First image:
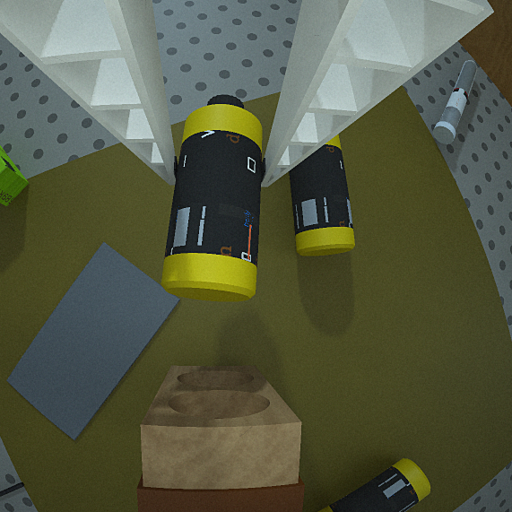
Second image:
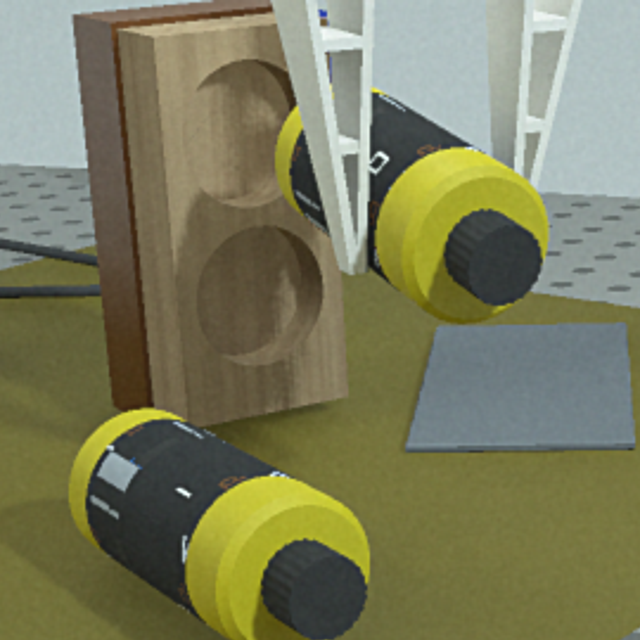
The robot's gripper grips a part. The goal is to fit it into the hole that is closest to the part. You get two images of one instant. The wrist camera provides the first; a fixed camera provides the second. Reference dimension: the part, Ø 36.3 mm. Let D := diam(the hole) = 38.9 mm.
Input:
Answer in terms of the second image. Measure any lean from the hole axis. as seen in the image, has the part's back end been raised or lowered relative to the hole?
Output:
it's been lowered.
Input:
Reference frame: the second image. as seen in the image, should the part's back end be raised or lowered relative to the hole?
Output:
it should be raised.
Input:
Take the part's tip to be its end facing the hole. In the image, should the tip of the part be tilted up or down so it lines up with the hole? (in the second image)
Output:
down
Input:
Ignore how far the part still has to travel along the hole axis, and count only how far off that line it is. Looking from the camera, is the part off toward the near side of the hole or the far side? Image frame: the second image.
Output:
Far side
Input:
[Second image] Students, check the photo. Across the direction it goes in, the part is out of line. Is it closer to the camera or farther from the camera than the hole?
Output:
Farther
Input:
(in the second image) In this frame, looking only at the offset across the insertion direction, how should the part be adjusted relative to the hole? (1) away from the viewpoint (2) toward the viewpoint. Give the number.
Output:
2
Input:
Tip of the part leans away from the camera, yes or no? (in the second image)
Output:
Yes
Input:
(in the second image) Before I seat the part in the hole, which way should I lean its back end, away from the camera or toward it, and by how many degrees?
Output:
Away from the camera, by 2.4 degrees.
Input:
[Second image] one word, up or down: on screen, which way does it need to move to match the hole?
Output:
down
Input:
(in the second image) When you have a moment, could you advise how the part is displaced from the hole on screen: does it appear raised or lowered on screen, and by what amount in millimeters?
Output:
Raised, 2 mm
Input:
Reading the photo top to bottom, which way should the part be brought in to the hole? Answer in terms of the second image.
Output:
Toward the bottom
